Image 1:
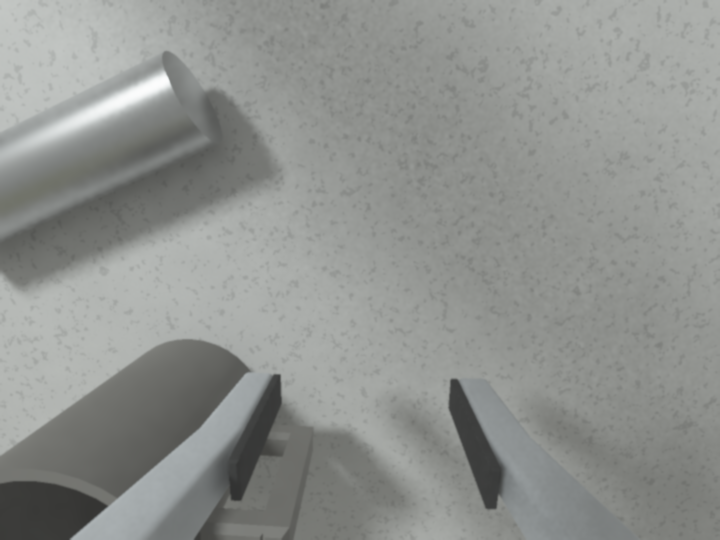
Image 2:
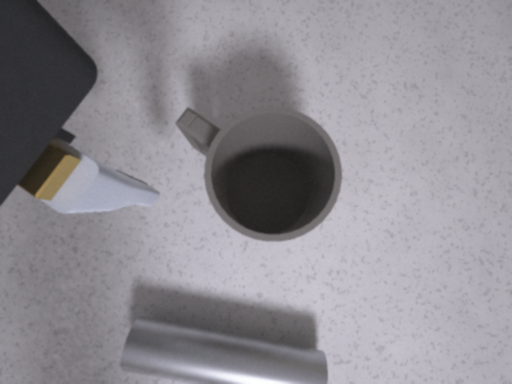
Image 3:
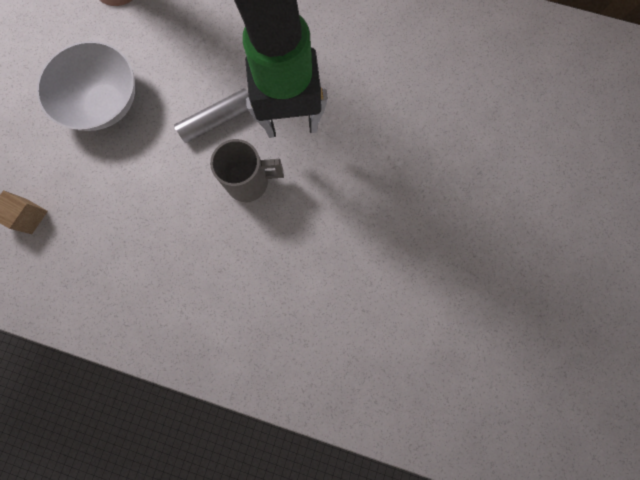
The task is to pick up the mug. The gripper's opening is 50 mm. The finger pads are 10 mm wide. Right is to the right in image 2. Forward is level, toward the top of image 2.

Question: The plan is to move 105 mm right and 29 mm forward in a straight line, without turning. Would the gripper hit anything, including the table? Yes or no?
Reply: Yes
